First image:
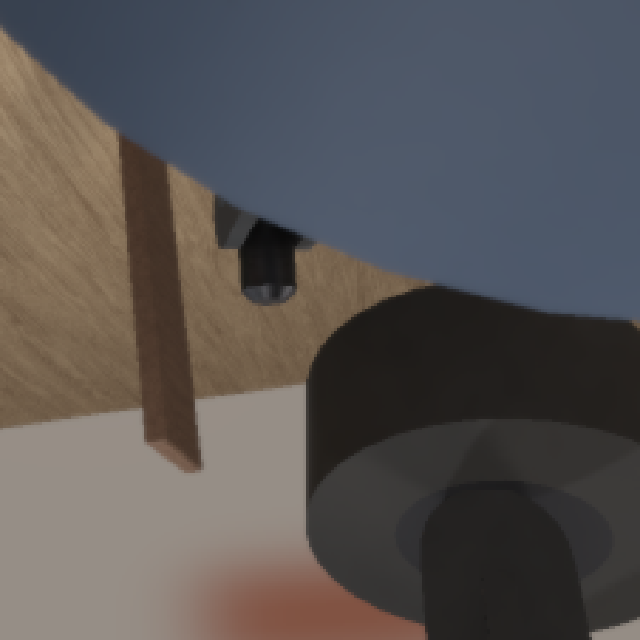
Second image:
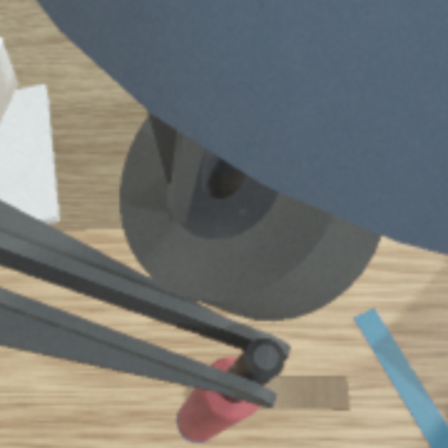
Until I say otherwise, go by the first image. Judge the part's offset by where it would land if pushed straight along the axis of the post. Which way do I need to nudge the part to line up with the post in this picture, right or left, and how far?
Left, 25.2 mm
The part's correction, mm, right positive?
-25.2 mm
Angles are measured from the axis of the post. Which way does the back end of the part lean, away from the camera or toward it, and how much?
Toward the camera, 35 degrees.
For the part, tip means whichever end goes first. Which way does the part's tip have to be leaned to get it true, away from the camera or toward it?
Toward
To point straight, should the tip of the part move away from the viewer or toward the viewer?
toward
